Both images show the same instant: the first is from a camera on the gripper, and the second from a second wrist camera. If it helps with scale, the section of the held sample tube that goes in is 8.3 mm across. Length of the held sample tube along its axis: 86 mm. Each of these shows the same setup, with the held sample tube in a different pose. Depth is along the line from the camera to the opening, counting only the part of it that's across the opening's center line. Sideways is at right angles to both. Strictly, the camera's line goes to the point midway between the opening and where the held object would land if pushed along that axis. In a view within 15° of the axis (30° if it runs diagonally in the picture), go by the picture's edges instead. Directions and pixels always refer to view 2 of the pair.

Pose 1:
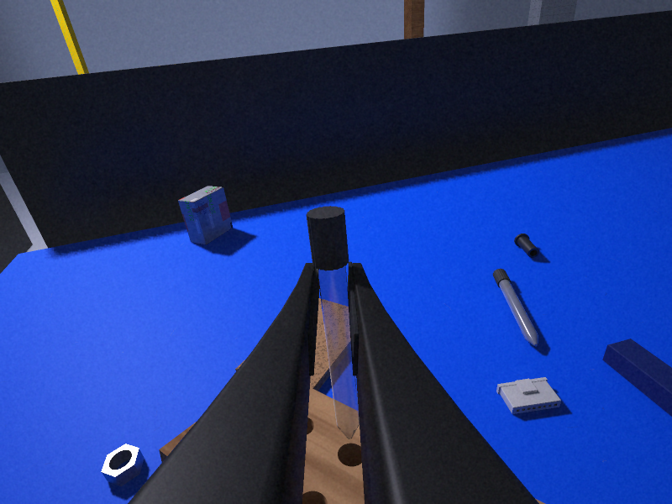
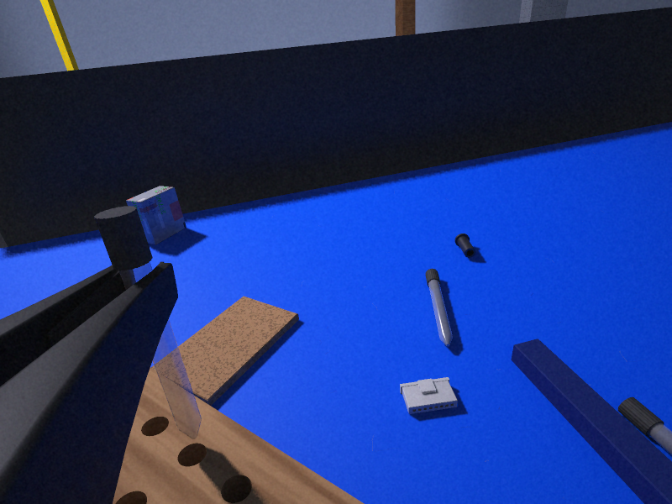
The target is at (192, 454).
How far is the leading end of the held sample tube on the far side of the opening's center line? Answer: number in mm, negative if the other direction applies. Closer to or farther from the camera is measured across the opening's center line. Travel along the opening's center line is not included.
4.6

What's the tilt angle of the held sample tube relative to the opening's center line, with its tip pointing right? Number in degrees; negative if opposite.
6

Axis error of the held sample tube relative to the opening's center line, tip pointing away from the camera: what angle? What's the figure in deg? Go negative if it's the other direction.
1

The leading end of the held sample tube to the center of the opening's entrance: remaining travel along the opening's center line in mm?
3.0 mm

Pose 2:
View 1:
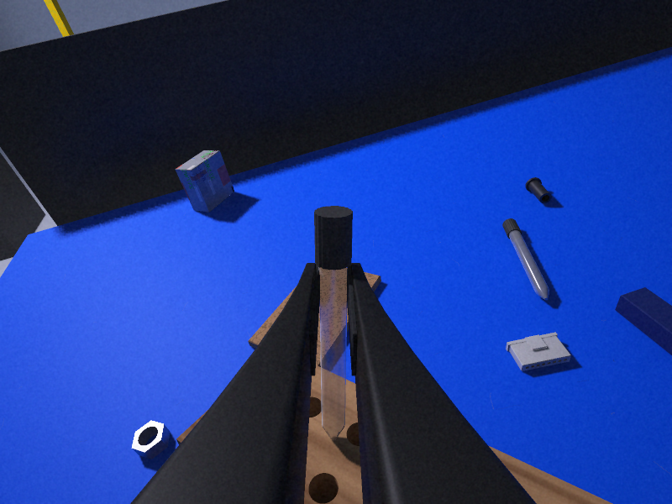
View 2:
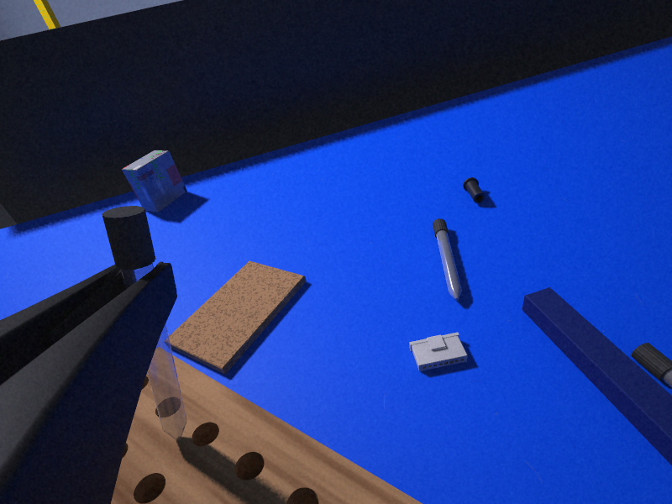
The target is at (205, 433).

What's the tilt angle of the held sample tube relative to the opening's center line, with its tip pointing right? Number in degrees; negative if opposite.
-7

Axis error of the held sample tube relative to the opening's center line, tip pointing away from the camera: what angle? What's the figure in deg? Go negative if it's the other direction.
-2

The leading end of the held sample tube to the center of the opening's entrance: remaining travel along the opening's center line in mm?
0.3 mm

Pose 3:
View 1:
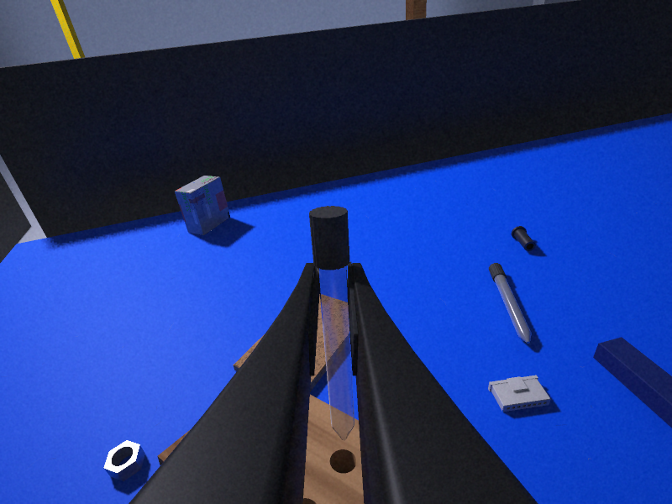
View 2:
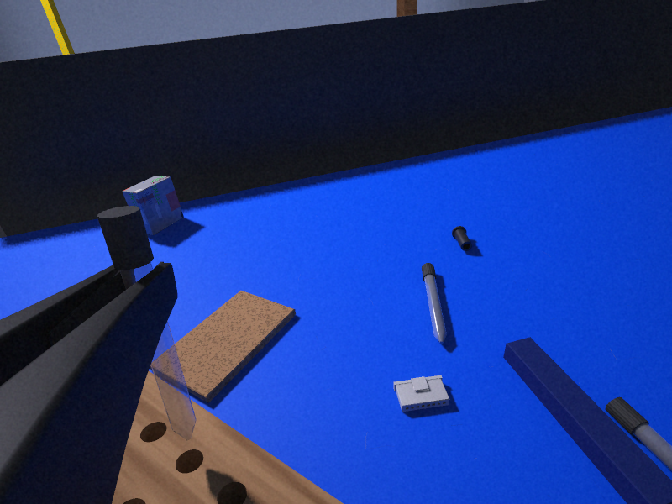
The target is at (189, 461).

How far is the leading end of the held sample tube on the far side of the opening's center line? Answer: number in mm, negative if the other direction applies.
1.9

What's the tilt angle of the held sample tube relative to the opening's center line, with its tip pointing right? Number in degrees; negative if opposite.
3

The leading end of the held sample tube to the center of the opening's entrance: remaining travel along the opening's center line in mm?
9.1 mm

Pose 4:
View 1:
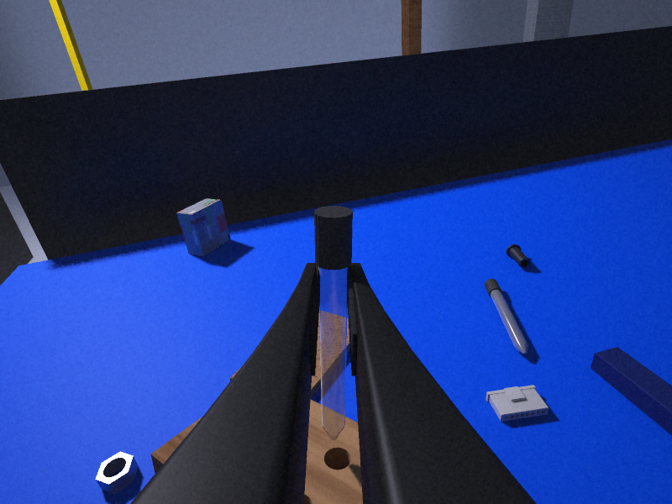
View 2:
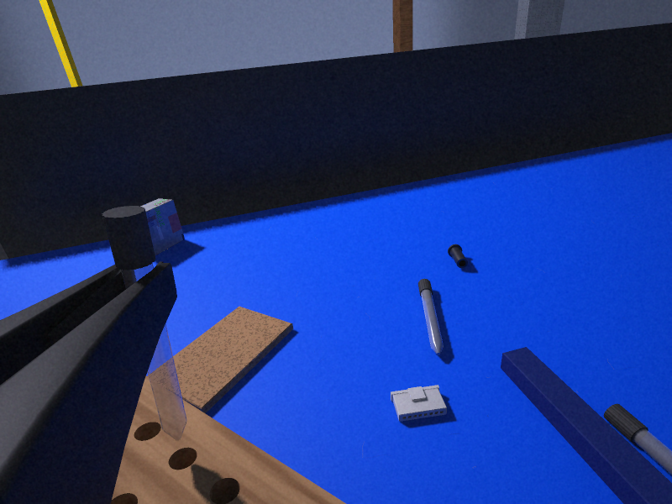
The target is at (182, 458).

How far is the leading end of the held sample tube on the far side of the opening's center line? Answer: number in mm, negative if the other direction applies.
2.3

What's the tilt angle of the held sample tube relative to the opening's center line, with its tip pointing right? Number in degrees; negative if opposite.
2

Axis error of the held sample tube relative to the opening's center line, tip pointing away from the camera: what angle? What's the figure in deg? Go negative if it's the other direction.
4

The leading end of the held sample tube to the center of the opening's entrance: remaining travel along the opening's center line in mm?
7.4 mm

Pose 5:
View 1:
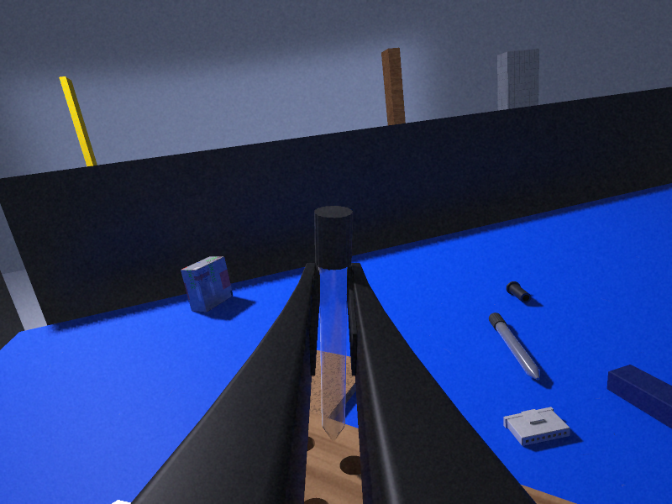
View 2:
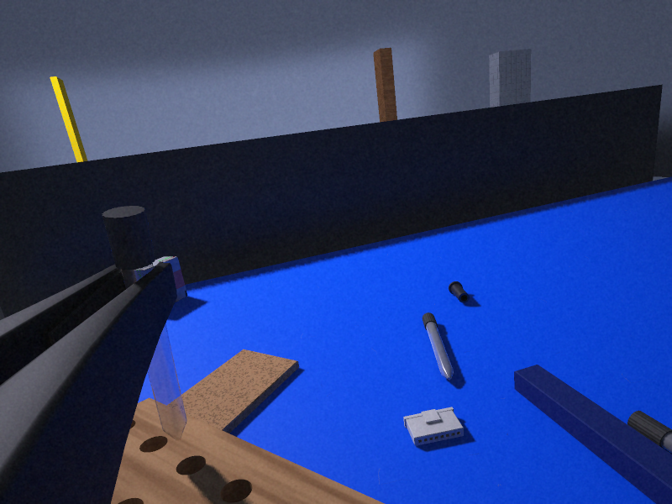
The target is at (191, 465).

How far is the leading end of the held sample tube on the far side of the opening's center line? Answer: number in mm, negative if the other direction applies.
9.2

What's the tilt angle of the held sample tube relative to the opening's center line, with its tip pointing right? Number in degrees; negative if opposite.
4

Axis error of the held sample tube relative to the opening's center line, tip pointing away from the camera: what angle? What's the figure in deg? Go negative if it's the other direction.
15

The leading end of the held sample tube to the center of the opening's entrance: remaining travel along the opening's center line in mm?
5.6 mm
